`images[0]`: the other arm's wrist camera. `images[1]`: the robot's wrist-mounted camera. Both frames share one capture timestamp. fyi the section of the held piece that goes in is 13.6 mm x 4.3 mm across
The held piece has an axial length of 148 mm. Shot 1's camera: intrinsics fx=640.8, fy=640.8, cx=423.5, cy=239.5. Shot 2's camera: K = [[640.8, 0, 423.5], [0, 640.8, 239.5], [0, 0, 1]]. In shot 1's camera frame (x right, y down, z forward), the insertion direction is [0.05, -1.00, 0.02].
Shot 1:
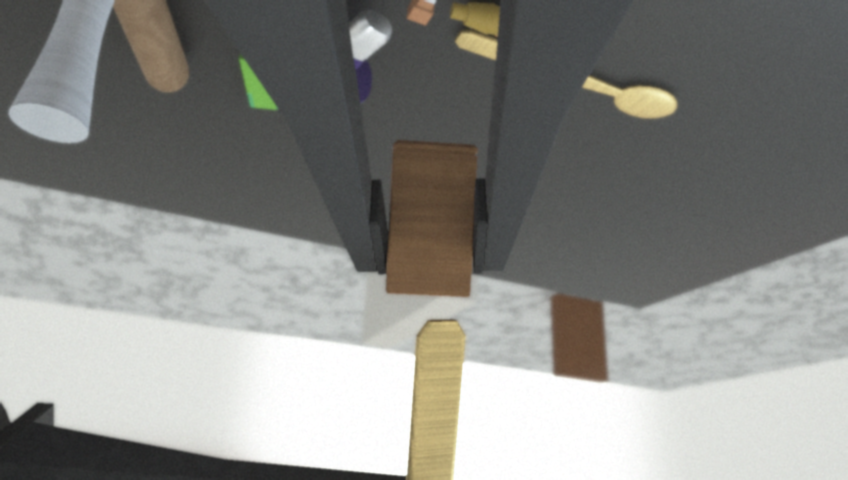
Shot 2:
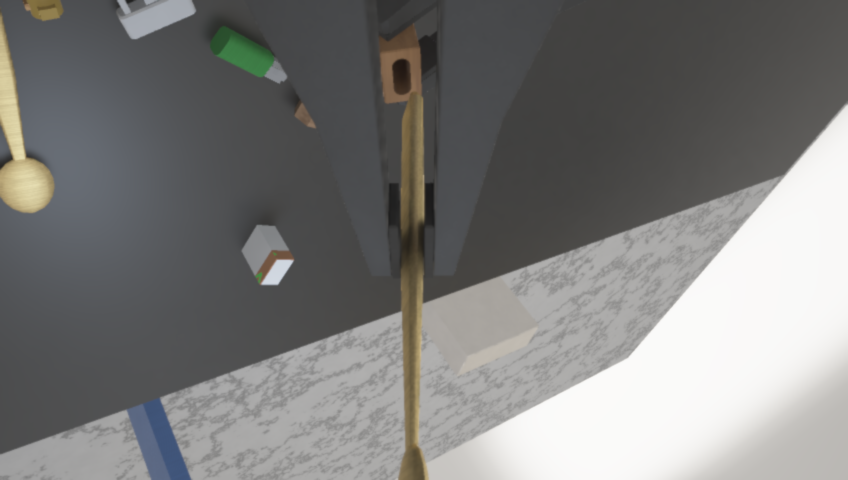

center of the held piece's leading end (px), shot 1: (442,320)
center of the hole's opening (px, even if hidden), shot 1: (426,294)
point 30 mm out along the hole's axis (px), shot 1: (420,409)
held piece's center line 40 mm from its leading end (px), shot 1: (431,466)
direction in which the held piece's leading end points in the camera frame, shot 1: [0.07, -0.99, -0.14]
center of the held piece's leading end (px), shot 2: (412,100)
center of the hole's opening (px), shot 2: (401,77)
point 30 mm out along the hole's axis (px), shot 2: (417,149)
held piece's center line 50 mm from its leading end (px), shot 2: (412,233)
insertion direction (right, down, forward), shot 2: [-0.17, -0.83, 0.53]
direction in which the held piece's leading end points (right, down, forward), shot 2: [-0.01, -0.84, 0.54]
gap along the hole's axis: 6.4 mm
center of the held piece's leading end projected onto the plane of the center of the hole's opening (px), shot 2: (409,86)
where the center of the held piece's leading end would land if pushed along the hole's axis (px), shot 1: (443,295)
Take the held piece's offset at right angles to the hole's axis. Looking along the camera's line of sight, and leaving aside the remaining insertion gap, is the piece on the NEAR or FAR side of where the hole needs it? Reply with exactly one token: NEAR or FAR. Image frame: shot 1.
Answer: NEAR
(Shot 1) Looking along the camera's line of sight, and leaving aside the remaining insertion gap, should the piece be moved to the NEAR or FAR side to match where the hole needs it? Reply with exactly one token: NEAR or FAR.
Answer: FAR
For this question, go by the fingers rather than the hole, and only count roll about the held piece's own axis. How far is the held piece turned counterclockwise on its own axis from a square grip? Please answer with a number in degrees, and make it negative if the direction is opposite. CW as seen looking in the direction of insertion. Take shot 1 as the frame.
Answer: -14
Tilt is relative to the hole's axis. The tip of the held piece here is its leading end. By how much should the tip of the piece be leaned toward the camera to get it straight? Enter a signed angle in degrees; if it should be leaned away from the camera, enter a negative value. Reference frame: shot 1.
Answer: -9°
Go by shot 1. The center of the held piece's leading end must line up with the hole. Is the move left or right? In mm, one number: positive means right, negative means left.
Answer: -4.4
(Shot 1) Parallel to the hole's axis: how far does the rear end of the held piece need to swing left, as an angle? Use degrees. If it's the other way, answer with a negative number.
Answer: -1
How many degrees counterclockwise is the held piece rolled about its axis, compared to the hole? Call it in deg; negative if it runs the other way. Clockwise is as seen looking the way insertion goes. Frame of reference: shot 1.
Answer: -16
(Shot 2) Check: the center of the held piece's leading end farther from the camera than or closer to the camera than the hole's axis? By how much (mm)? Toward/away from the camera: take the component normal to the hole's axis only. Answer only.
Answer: farther, 4.4 mm
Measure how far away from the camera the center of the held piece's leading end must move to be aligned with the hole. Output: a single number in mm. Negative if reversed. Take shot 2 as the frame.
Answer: -4.4
